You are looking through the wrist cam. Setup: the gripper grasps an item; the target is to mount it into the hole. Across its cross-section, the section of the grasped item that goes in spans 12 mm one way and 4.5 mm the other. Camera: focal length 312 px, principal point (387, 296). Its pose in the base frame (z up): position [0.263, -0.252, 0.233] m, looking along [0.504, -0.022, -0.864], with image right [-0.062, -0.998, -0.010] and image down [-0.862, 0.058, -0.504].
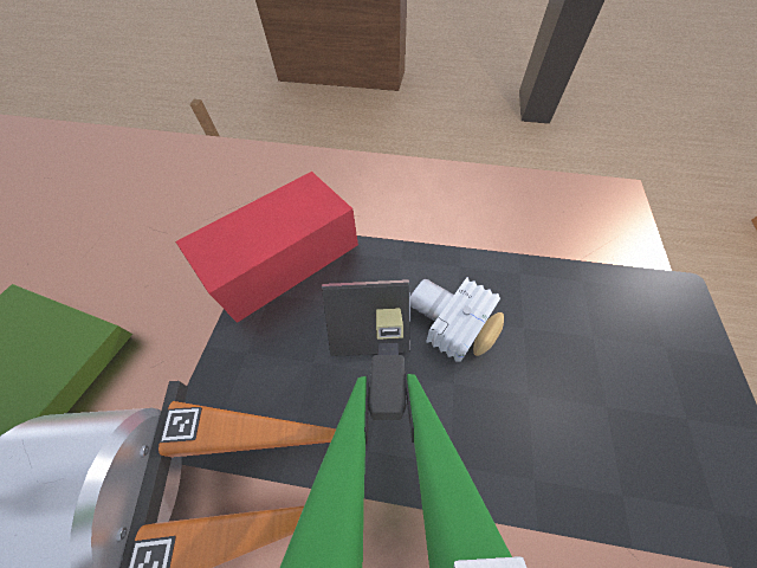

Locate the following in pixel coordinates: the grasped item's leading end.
(388, 345)

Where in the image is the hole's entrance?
(389, 332)

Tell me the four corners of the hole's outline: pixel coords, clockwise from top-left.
(380, 329), (399, 328), (399, 335), (380, 336)

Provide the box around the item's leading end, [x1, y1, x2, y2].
[378, 342, 398, 348]

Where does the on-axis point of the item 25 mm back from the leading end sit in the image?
(387, 375)

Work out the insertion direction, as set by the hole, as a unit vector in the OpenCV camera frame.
[-0.03, -0.39, 0.92]

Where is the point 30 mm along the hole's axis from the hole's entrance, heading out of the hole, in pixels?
(392, 358)

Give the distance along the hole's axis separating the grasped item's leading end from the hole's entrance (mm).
14

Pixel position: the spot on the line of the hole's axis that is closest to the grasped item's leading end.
(390, 343)

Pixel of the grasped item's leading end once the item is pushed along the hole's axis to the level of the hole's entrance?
(387, 334)

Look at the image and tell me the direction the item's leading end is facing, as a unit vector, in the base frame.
[0.88, -0.07, -0.47]

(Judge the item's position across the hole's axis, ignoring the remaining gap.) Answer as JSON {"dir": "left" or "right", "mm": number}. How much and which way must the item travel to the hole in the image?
{"dir": "right", "mm": 2}

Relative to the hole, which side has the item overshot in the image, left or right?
Left

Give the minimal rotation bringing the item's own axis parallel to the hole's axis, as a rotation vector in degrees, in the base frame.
[2, 9, 3]

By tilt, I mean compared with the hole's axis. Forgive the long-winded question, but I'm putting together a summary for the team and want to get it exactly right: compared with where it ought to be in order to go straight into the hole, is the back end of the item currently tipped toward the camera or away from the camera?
Away

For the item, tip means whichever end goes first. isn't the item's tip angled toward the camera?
yes

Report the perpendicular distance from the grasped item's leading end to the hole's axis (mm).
2
